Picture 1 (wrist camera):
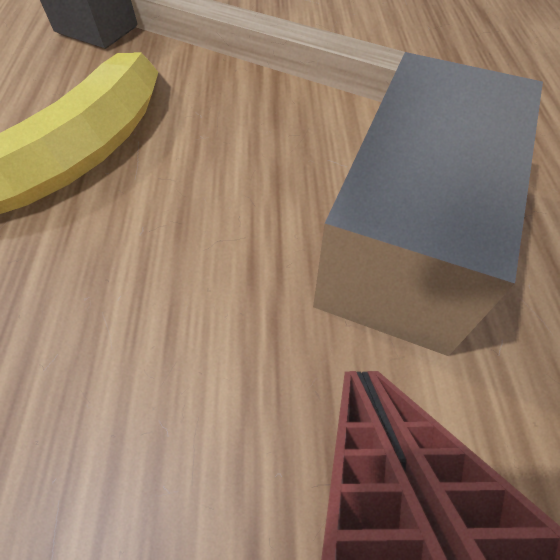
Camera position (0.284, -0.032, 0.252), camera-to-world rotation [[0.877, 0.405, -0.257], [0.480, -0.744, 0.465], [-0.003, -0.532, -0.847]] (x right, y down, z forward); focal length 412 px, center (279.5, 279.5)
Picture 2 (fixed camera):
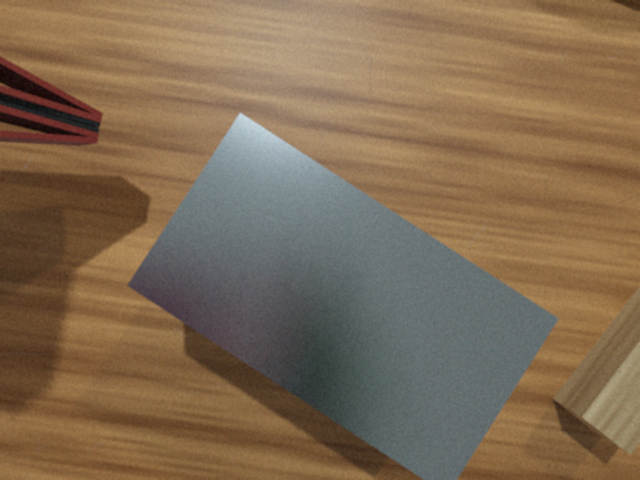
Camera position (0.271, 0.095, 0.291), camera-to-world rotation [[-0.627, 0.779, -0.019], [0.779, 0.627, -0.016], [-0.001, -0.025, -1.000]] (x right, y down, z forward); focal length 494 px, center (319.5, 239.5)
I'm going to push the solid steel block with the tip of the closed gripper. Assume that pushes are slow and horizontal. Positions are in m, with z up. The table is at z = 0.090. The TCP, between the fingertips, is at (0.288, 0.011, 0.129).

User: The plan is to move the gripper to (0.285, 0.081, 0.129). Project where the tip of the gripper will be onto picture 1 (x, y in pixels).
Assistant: (425, 232)

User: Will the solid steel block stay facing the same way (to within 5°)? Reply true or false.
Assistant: true

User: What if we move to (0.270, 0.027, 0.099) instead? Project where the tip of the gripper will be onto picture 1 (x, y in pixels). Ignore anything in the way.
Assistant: (321, 361)
